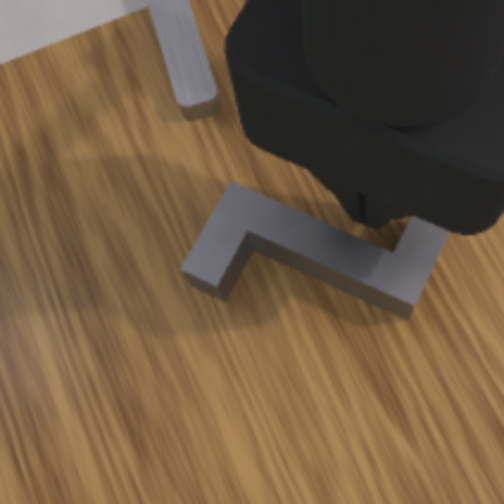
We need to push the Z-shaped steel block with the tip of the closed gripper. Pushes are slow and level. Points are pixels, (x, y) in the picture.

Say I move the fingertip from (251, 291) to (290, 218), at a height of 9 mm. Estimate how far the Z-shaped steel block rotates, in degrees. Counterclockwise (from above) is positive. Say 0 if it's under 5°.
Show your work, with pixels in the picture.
In the picture, it goes mostly up.
The center of mass is at (320, 251).
The push's line passes left of the center of mass.
Pushing up, left of the center of mass, turns it clockwise.
Answer: -27
